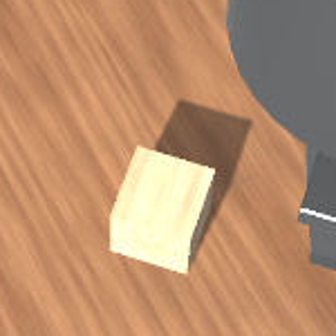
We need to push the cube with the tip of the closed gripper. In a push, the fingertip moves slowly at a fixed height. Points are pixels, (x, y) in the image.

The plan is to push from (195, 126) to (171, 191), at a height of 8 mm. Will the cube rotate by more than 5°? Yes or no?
No
